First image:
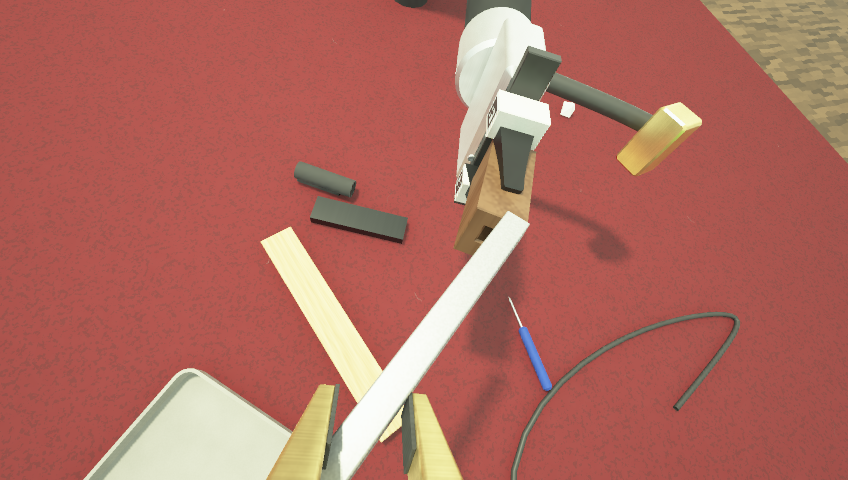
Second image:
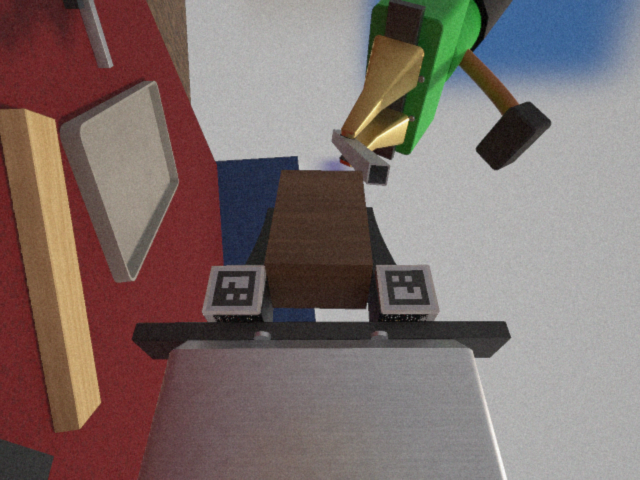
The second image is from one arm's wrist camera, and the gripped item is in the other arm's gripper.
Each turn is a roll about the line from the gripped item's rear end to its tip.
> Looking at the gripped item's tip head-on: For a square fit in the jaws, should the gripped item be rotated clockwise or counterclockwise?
Counterclockwise
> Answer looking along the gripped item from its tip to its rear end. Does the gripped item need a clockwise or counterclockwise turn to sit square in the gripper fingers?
Counterclockwise
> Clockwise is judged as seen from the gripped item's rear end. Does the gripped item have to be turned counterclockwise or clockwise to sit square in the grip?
Clockwise
